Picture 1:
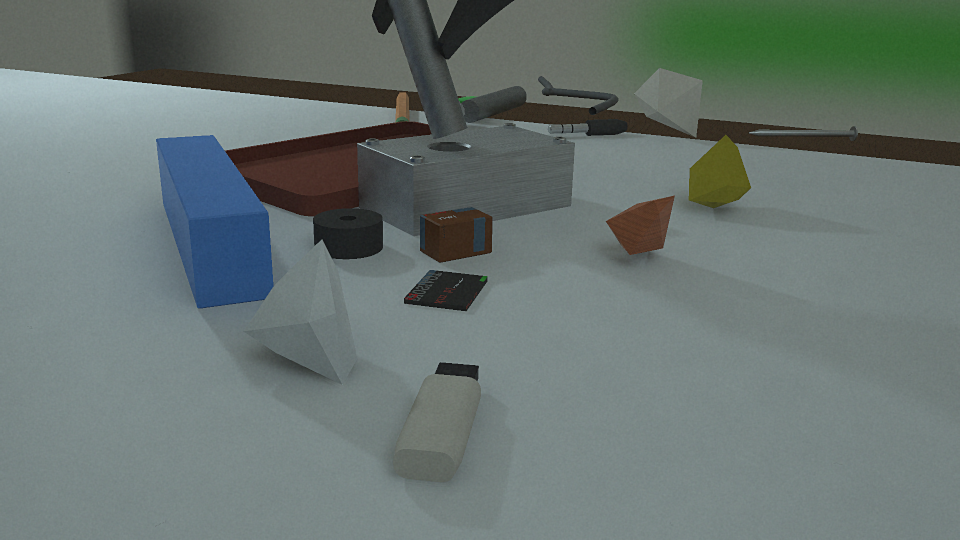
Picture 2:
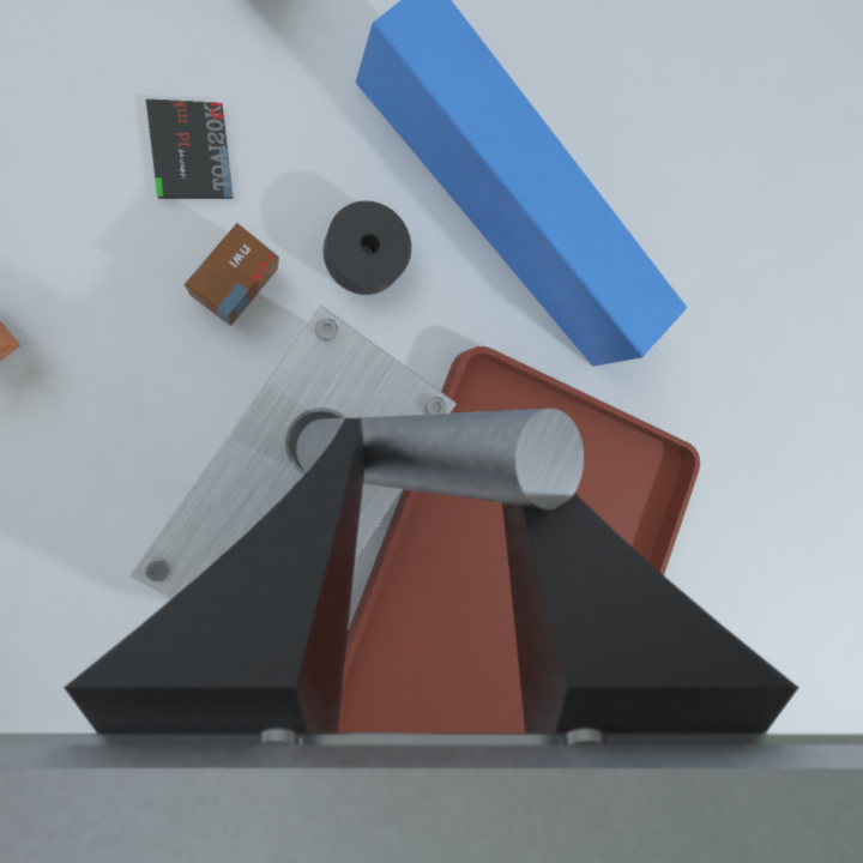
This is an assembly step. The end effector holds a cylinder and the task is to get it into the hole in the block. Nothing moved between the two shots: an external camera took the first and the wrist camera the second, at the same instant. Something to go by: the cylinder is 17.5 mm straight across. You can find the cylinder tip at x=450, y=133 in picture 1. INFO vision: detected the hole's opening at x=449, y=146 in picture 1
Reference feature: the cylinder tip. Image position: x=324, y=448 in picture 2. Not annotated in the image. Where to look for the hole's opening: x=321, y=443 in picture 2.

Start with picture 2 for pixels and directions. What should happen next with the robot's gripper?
Tilt the cylinder's rear end 20 degrees left, pivoting on its tip. Move the cylinder 1.4 mm up in the image. Then slide it straight in.
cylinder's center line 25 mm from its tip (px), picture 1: x=434, y=83
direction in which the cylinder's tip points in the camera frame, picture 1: [0.31, 0.92, 0.23]
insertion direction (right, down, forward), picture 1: [-0.02, 0.94, 0.35]
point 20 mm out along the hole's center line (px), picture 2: x=329, y=445
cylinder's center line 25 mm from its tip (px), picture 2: x=367, y=450
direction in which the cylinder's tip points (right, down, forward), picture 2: [-0.60, 0.00, 0.80]
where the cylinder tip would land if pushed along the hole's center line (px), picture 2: x=322, y=447
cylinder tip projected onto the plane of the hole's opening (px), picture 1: x=450, y=146
